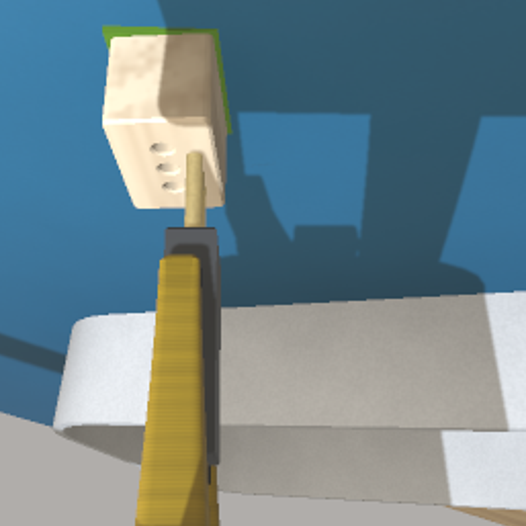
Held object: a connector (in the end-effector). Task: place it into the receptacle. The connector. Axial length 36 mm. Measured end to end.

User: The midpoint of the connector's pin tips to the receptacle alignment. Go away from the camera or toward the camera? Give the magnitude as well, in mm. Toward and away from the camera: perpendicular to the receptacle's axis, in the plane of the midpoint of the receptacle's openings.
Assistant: away, 1 mm
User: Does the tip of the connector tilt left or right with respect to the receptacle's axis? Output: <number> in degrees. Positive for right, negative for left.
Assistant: -1
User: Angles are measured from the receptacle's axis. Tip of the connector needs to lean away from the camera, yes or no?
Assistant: Yes
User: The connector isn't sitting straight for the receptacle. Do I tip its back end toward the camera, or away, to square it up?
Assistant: Toward
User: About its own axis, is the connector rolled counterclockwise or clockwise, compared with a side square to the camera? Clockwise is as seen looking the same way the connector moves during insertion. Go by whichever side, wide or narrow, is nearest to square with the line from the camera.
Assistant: counterclockwise
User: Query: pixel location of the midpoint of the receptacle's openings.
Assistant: (168, 169)
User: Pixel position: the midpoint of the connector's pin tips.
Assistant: (196, 172)
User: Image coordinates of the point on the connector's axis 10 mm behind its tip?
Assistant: (195, 244)
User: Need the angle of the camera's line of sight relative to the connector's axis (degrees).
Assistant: 65°
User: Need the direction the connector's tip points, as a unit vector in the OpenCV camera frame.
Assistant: [0.01, -0.92, 0.39]
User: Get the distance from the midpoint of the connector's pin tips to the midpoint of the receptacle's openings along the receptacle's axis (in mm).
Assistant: 1 mm
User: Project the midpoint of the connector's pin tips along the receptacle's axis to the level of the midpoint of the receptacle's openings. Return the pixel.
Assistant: (196, 168)
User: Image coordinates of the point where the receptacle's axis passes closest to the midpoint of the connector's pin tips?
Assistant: (168, 173)
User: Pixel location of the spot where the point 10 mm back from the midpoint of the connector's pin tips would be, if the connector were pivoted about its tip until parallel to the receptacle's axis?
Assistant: (193, 241)
